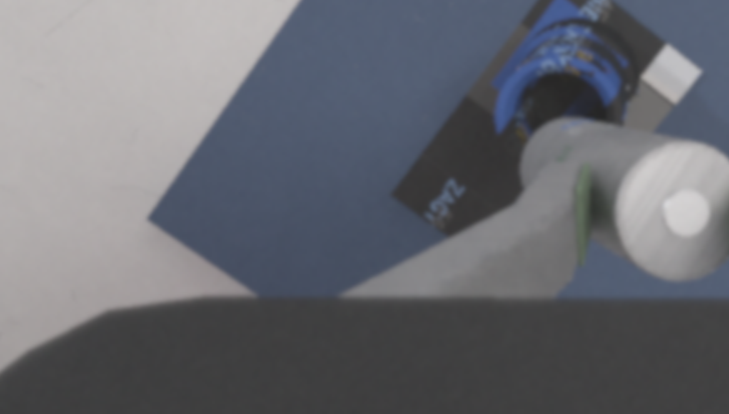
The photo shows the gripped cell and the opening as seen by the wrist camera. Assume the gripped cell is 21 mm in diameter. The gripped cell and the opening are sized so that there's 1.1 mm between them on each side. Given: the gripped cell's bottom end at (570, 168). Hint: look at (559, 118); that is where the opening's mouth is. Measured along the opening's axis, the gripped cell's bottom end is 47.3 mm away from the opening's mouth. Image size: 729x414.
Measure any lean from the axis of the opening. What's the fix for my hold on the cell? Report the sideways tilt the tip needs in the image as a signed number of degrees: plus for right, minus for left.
19°
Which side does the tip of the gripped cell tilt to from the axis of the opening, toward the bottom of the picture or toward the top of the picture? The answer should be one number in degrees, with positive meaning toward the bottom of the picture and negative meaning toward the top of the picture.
+9
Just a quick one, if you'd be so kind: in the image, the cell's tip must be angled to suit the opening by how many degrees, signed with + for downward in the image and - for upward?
-9°
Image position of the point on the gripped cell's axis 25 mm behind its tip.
(603, 180)
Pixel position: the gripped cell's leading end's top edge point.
(567, 117)
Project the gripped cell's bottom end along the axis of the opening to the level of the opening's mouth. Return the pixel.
(588, 119)
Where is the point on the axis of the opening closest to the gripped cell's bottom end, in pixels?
(535, 168)
